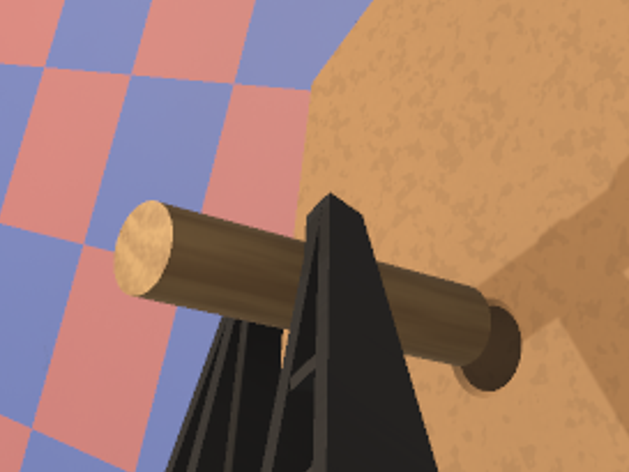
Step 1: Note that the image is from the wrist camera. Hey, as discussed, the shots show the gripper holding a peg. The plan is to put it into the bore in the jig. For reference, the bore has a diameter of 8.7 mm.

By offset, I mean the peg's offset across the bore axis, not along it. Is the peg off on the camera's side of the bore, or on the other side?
the other side
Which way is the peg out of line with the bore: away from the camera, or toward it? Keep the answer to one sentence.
It is out of line away from the camera.
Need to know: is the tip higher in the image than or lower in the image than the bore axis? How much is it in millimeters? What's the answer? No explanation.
Higher, 1.6 mm
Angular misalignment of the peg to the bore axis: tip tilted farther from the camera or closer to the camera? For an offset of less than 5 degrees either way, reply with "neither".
neither
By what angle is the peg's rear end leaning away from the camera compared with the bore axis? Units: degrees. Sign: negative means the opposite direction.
0
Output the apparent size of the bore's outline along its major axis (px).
87 px
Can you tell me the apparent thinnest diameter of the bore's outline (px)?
62 px
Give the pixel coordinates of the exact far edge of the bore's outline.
(456, 339)
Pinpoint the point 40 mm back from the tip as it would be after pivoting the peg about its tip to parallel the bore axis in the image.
(172, 255)
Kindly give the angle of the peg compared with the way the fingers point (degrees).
65 degrees
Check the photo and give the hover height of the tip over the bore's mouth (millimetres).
2.8 mm
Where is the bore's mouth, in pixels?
(485, 347)
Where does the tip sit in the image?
(461, 325)
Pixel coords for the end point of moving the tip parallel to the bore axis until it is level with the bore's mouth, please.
(477, 329)
